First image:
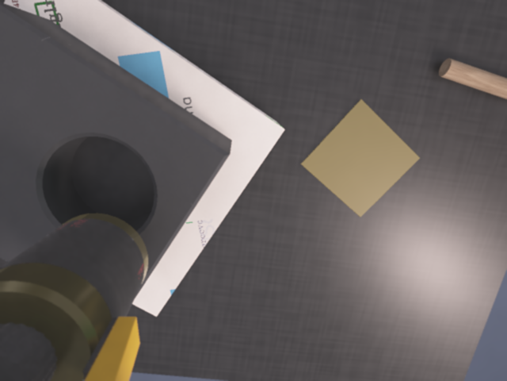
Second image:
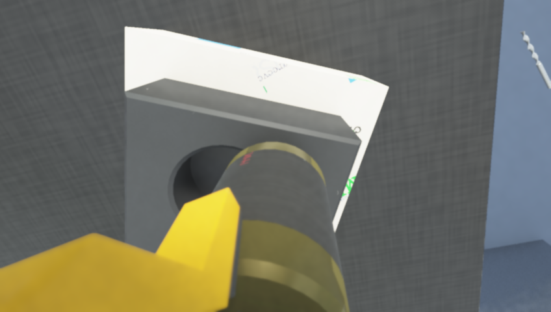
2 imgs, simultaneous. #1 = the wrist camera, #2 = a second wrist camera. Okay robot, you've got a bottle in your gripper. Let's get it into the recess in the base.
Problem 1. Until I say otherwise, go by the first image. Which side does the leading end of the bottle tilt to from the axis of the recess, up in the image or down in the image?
Down
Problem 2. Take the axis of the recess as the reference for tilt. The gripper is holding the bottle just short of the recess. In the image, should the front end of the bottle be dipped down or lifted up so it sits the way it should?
up
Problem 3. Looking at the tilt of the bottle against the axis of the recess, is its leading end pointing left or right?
Left
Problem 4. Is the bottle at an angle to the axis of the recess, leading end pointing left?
Yes
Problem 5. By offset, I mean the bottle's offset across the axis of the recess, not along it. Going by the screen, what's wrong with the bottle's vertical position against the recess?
It's low
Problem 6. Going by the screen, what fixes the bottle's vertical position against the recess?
Bring it higher
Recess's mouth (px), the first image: [97, 192]
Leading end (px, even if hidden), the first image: [100, 258]
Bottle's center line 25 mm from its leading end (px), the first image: [78, 283]
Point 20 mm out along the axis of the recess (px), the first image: [79, 205]
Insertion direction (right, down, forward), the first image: [-0.04, -0.28, 0.96]
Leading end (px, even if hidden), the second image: [274, 188]
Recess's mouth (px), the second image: [224, 197]
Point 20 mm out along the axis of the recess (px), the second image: [216, 222]
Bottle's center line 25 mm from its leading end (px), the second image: [268, 222]
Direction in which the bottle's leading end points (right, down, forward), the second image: [0.08, -0.38, 0.92]
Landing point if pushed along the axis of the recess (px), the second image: [274, 174]
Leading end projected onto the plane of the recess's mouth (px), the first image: [109, 246]
